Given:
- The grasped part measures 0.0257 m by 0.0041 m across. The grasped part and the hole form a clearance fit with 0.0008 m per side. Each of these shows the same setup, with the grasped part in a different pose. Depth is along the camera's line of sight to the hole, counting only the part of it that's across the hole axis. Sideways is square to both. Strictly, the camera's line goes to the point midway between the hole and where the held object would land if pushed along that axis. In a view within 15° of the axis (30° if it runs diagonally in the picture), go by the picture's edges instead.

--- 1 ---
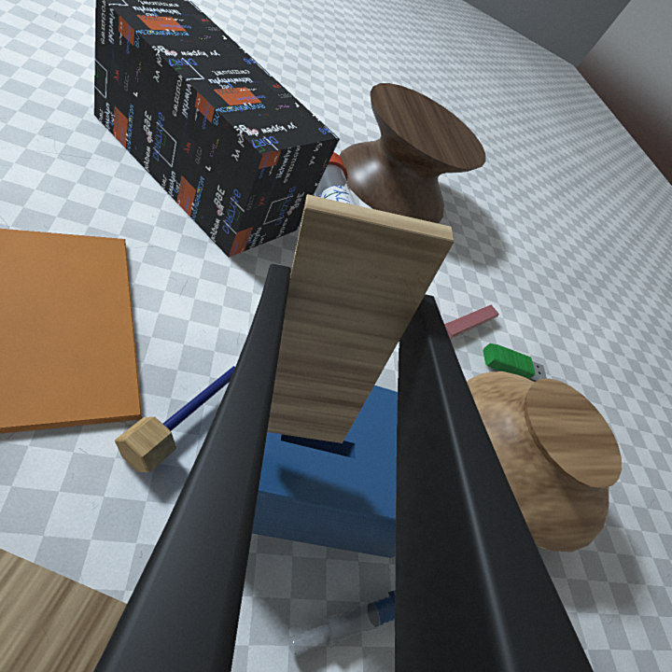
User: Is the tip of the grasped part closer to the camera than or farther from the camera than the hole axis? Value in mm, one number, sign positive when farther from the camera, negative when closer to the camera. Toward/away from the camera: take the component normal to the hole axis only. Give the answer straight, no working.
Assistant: -10.5

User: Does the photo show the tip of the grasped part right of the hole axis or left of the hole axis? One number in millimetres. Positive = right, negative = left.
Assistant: -6.5

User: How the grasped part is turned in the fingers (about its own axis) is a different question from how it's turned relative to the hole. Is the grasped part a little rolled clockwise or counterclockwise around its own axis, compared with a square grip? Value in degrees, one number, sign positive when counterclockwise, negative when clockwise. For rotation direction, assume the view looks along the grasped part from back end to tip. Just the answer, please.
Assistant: 0

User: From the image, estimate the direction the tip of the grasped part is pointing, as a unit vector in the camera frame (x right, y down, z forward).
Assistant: [-0.22, 0.61, 0.77]

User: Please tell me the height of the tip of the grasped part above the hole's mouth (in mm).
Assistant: 14.0

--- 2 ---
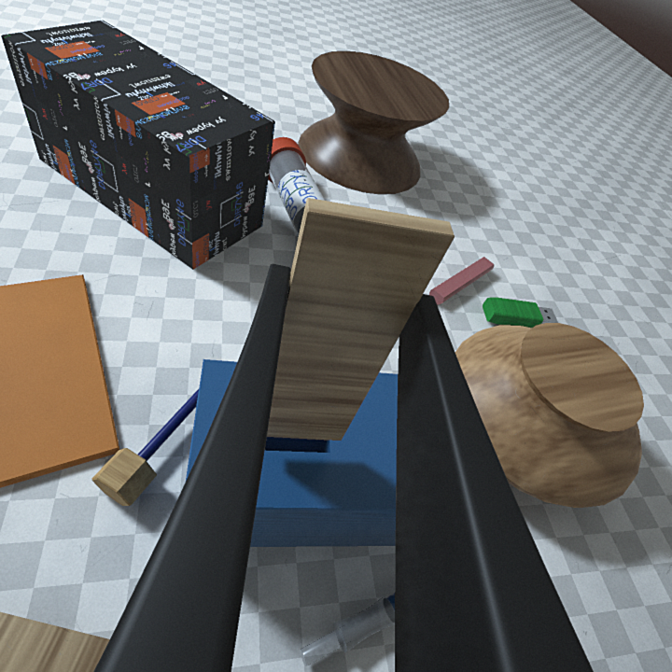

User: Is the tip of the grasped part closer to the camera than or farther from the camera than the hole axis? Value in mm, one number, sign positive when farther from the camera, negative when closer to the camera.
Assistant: -0.3

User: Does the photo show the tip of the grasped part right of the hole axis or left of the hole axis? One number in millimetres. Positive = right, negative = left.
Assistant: 2.2

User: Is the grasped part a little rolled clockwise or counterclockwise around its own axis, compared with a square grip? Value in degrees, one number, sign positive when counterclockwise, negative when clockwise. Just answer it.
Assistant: 6

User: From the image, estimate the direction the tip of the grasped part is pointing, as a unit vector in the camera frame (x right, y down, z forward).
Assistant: [-0.23, 0.61, 0.76]

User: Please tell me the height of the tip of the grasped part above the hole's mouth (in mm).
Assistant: 9.7
